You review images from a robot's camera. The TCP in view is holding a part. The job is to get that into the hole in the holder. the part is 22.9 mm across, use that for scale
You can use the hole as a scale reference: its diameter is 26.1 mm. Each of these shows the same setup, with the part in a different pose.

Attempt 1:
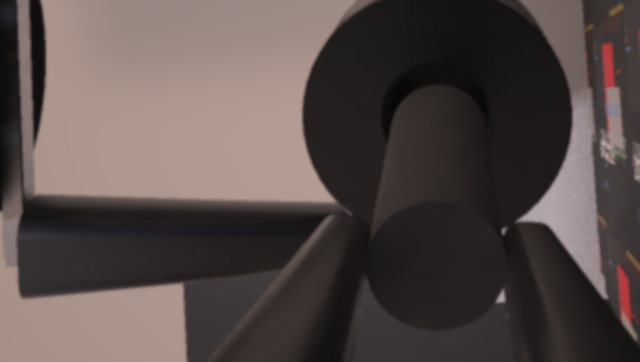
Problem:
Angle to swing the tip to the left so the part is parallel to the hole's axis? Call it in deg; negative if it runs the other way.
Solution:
0
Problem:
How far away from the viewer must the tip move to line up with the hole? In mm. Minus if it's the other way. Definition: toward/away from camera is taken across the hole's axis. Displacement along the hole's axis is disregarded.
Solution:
0.0

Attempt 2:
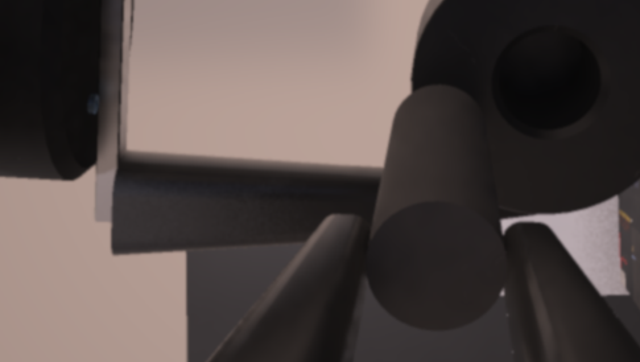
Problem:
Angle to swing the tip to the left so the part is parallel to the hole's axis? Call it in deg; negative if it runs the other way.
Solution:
0
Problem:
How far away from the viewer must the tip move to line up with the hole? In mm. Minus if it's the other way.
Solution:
-2.8

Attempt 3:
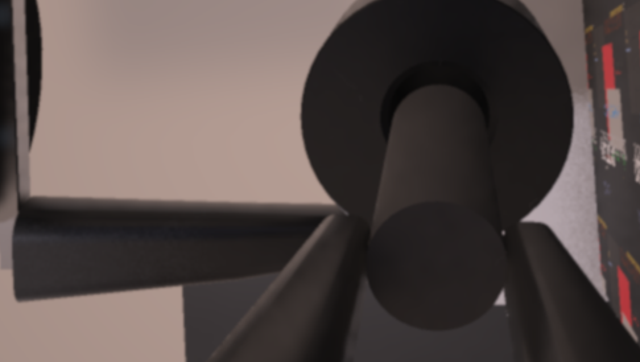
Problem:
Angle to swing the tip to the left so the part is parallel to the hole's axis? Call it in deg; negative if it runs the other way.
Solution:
0
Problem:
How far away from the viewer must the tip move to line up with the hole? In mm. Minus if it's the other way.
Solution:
-0.6

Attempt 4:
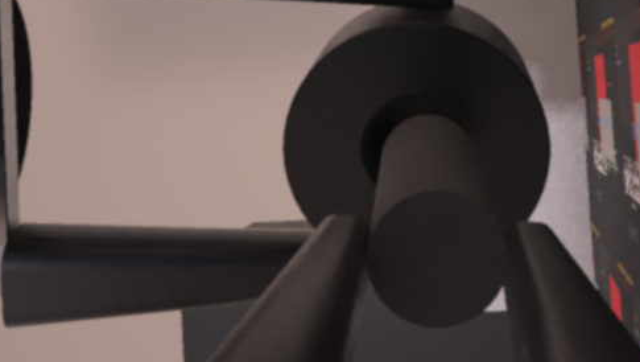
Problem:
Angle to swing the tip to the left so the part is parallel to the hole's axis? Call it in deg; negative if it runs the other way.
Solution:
-2
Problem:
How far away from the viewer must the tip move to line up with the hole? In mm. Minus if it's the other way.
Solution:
1.2

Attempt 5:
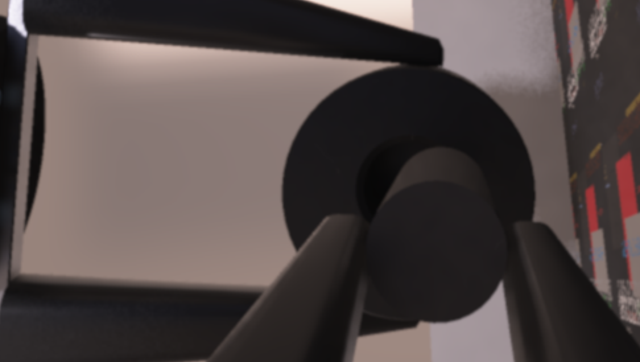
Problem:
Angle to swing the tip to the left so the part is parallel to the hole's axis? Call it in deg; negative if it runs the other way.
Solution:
1
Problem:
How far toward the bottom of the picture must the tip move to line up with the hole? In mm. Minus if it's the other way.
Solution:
2.8

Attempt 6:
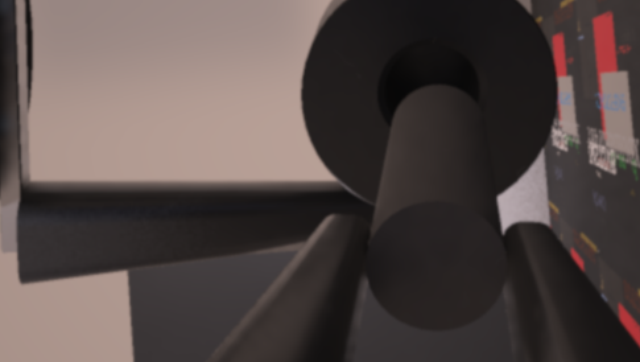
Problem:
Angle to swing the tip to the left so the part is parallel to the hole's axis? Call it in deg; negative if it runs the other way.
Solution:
4
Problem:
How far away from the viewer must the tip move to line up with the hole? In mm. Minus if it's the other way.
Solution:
-3.1

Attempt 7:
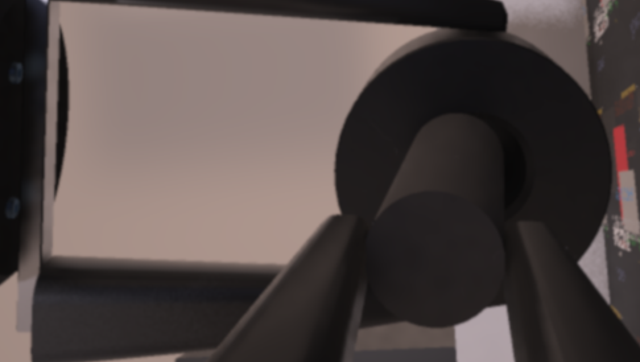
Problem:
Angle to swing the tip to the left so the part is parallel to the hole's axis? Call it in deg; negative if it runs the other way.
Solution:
4
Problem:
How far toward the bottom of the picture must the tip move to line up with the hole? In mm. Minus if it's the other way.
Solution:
3.8

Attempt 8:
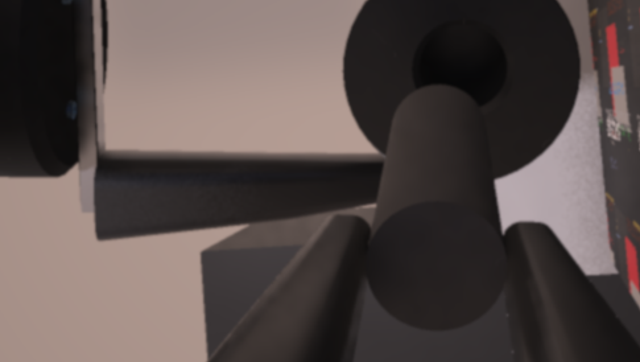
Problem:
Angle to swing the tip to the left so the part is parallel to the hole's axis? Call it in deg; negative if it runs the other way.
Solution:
0
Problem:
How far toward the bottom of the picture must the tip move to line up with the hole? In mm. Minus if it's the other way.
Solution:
-4.6
